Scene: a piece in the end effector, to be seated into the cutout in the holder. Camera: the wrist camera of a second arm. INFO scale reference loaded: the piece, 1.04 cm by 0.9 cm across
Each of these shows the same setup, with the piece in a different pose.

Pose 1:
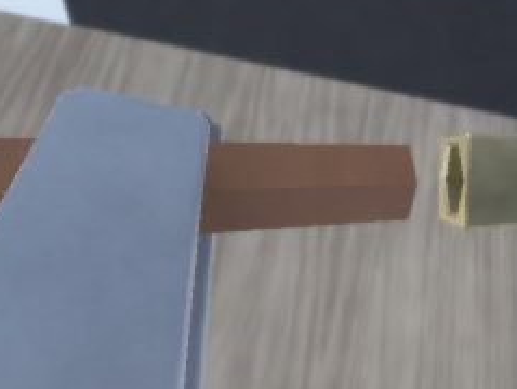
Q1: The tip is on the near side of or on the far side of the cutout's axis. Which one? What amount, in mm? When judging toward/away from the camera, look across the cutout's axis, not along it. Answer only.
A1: 5 mm to the near side
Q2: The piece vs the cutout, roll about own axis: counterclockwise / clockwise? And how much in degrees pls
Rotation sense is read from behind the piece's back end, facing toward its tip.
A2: 2.0° clockwise
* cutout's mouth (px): [451, 179]

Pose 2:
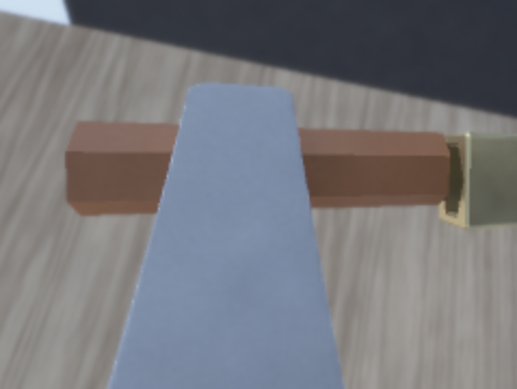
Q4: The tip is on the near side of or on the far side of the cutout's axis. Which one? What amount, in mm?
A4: 2 mm to the far side
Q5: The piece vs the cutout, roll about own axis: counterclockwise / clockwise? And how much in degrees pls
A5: 20.6° counterclockwise
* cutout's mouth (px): [451, 179]

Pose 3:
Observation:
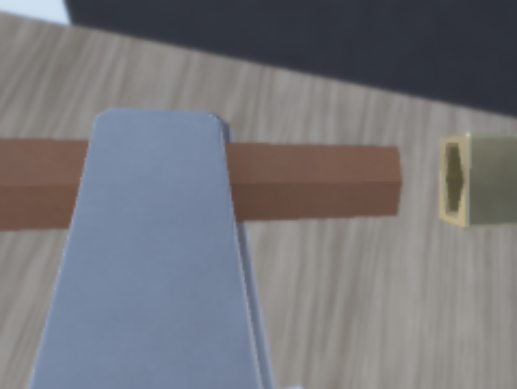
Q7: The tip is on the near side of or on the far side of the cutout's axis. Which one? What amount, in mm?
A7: 0 mm
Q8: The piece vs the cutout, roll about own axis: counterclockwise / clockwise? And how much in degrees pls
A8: 0.0°
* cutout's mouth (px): [451, 179]

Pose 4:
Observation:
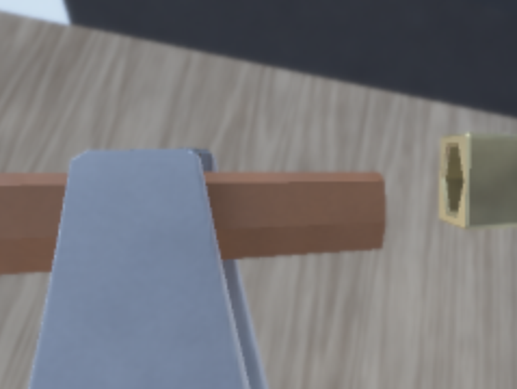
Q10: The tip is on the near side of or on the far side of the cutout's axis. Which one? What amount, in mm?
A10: 0 mm
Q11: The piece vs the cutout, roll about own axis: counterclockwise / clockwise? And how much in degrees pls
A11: 11.8° clockwise
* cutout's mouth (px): [451, 179]

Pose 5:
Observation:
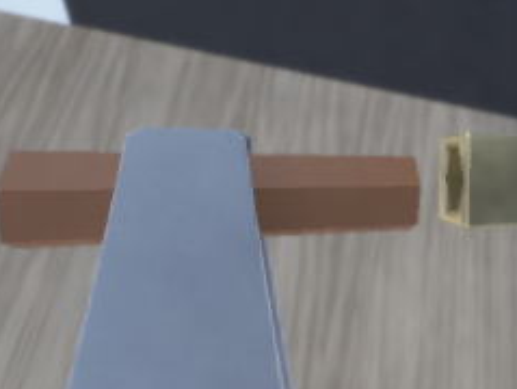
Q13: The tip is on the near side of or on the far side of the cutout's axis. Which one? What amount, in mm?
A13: 0 mm
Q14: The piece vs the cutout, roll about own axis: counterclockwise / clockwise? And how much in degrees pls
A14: 13.9° counterclockwise
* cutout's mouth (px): [451, 179]

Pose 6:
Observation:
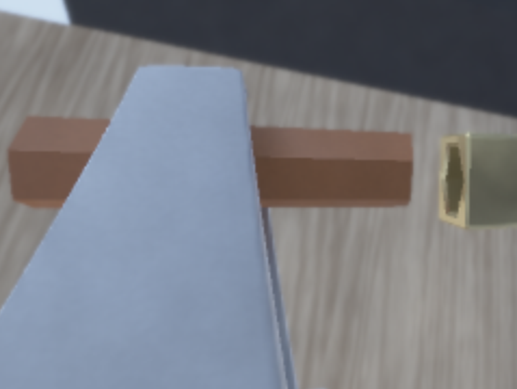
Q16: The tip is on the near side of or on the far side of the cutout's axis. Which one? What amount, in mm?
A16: 1 mm to the far side
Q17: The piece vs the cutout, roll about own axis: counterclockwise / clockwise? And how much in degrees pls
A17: 14.7° counterclockwise
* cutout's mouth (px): [451, 179]

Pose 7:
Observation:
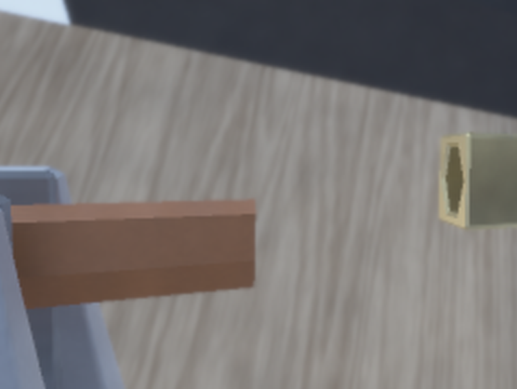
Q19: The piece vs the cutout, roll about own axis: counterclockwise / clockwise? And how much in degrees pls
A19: 14.9° clockwise
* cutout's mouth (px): [451, 179]

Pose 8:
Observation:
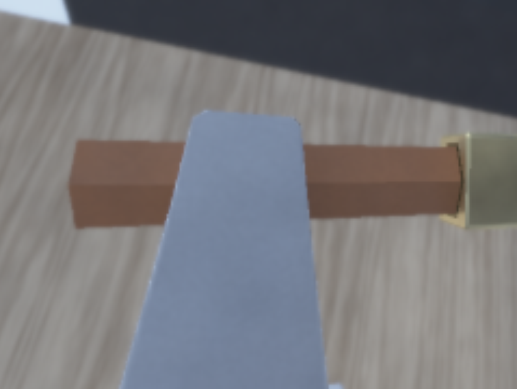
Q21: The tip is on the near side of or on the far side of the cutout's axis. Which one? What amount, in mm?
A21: 0 mm
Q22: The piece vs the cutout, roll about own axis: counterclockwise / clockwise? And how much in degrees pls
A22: 0.0°
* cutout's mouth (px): [451, 179]
